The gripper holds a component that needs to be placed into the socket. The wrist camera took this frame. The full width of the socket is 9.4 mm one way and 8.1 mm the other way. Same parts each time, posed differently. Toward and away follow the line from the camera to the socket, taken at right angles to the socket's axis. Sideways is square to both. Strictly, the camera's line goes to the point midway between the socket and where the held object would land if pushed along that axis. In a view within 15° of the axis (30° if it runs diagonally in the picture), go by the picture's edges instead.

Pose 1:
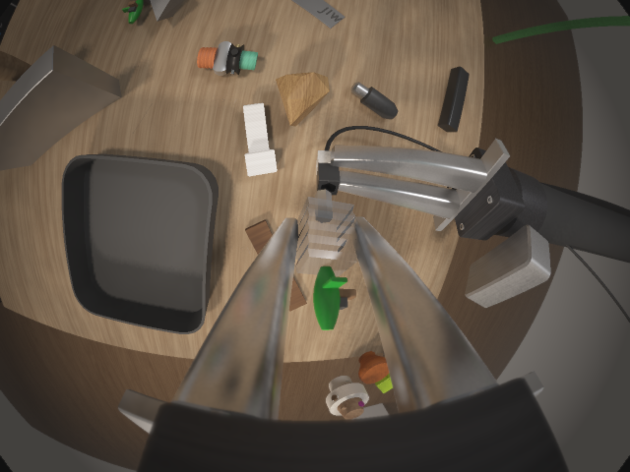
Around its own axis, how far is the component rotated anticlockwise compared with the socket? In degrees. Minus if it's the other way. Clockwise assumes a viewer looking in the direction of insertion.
-12
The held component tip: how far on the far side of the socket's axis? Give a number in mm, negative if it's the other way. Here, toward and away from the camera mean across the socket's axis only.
-2.4
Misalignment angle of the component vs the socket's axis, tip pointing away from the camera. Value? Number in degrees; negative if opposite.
0
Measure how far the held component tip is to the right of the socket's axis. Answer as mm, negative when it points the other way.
-2.9
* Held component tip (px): (323,194)

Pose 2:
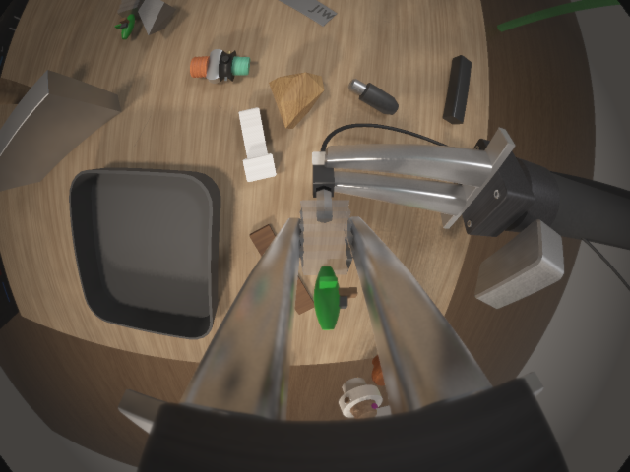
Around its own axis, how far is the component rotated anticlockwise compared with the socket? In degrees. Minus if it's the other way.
0
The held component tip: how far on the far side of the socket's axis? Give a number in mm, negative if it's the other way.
0.0
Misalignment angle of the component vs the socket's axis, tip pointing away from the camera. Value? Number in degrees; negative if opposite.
0
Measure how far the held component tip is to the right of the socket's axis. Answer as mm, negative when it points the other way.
0.0
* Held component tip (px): (323,194)

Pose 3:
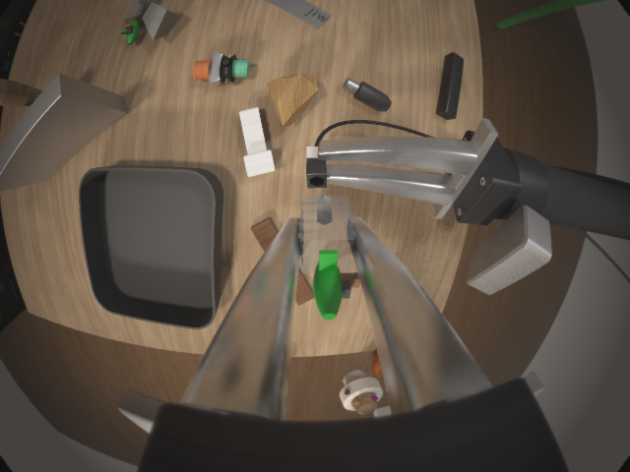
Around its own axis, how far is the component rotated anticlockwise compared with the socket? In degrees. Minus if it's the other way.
-1
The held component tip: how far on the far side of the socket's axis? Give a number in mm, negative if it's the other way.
+1.2
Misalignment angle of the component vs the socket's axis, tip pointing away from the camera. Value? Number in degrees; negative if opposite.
+18
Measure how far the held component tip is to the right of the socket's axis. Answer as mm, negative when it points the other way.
+3.4
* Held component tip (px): (323,200)

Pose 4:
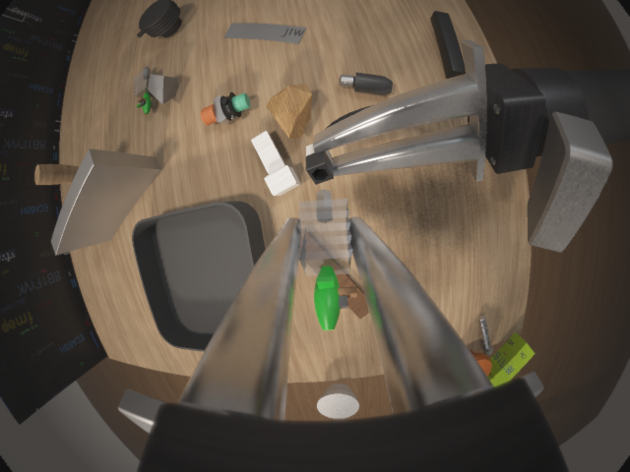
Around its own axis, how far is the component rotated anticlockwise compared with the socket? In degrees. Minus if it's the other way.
-20
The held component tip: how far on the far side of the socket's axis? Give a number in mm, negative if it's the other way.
+3.4
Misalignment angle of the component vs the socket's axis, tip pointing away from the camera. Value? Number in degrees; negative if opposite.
-8
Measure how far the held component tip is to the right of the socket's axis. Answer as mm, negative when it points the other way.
+1.5
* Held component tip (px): (323,194)

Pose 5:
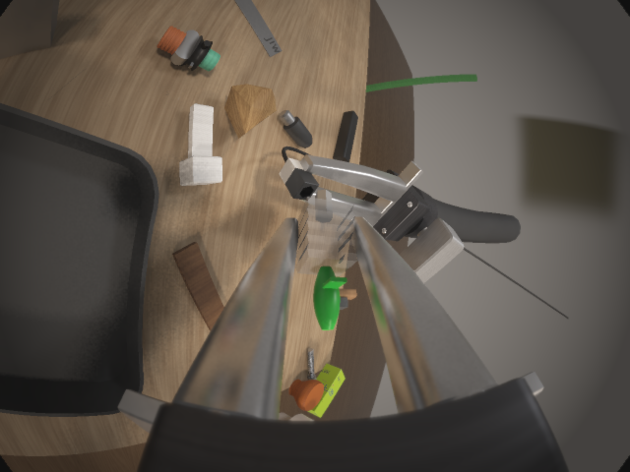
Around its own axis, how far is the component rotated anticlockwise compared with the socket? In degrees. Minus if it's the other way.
+22
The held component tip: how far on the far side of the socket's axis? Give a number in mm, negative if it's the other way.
-5.0
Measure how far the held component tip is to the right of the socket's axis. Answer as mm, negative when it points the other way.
+7.0
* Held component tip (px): (323,194)

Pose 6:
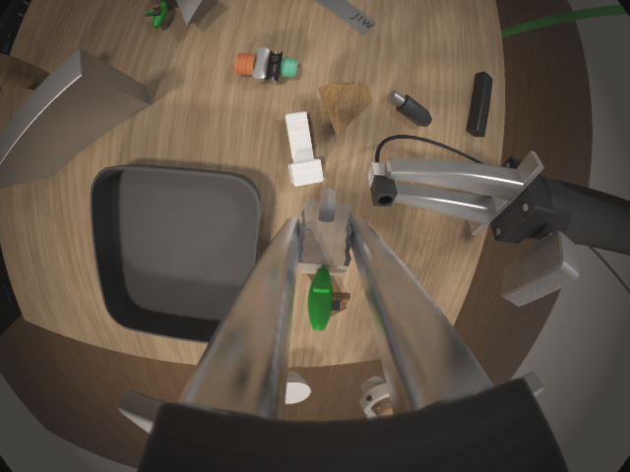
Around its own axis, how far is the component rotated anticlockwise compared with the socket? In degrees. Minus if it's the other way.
+1
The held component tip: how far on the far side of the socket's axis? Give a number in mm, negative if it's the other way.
-16.2
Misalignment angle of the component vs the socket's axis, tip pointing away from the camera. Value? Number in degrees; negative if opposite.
-6
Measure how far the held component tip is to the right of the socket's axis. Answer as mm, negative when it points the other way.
-30.6
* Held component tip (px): (328,192)

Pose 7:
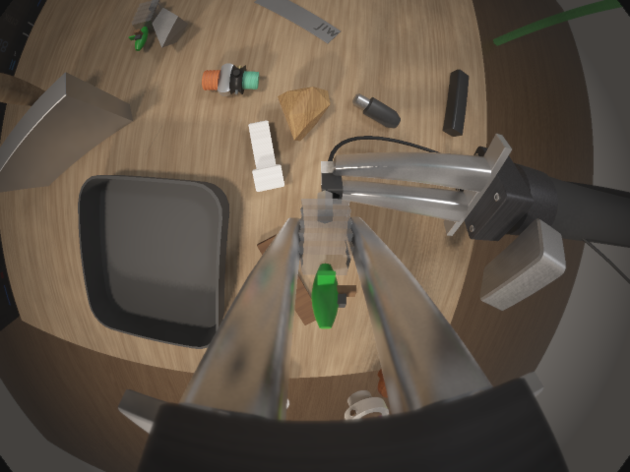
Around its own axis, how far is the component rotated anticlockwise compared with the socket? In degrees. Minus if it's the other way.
0
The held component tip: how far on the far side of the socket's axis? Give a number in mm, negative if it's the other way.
-5.1
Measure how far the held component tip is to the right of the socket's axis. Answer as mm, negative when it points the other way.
-3.9
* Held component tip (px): (324,195)

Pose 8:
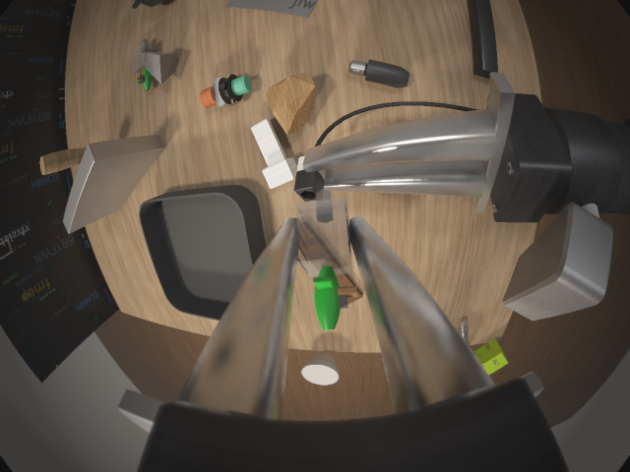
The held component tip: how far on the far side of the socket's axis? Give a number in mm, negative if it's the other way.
-4.1
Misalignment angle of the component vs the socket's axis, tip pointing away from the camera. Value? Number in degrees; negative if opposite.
+6
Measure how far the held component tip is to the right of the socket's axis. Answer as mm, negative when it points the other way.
+8.3
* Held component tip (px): (323,194)
